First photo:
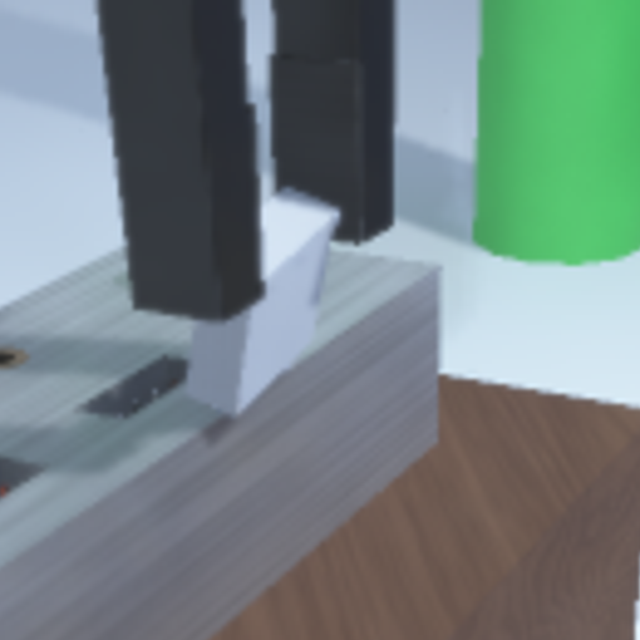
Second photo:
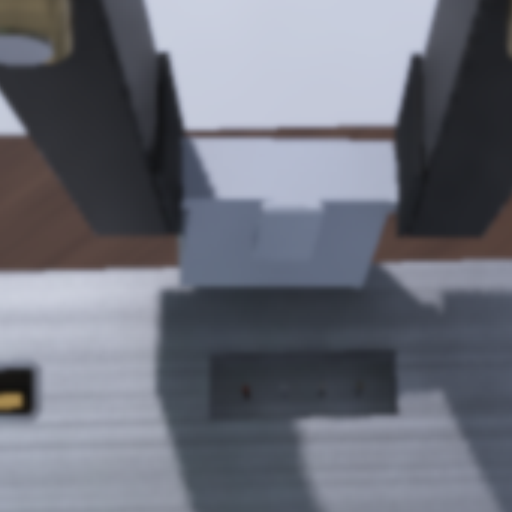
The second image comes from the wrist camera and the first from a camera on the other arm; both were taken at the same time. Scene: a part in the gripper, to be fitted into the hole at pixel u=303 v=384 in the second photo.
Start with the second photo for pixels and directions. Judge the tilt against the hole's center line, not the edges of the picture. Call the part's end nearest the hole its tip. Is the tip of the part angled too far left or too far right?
Too far left
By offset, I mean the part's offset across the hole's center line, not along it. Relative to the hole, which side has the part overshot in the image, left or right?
Left
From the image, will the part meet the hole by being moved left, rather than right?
No
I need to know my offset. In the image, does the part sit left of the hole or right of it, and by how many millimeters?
Left of it, 4 mm
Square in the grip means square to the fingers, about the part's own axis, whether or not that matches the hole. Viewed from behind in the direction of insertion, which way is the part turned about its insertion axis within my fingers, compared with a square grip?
Anticlockwise
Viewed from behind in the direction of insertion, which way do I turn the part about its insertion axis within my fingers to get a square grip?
Clockwise
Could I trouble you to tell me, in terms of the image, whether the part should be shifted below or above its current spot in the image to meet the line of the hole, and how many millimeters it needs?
Below, 13 mm
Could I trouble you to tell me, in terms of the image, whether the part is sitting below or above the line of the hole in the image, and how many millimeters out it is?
Above, 13 mm
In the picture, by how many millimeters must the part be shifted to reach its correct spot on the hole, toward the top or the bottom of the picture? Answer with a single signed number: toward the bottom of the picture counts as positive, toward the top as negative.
+13 mm
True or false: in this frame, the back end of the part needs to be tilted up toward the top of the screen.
False
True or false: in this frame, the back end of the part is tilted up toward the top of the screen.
True
